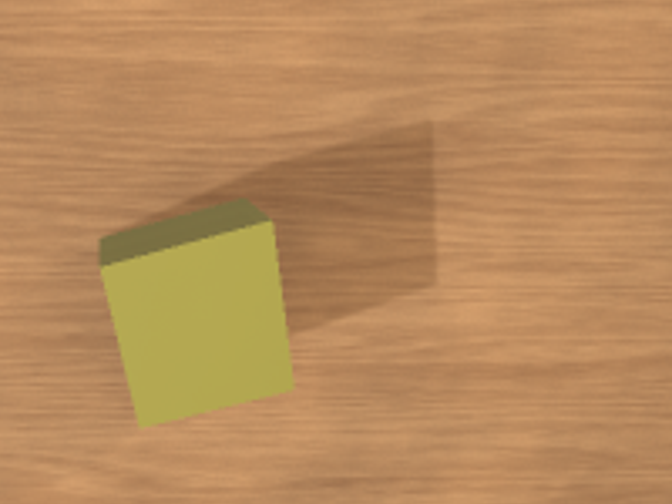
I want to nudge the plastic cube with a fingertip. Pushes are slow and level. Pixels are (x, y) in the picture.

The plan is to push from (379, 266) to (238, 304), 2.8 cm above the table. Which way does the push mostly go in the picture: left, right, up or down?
left

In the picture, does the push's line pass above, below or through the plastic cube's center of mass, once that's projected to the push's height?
Through it

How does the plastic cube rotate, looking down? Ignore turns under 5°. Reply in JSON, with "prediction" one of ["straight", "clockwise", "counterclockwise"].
{"prediction": "straight"}
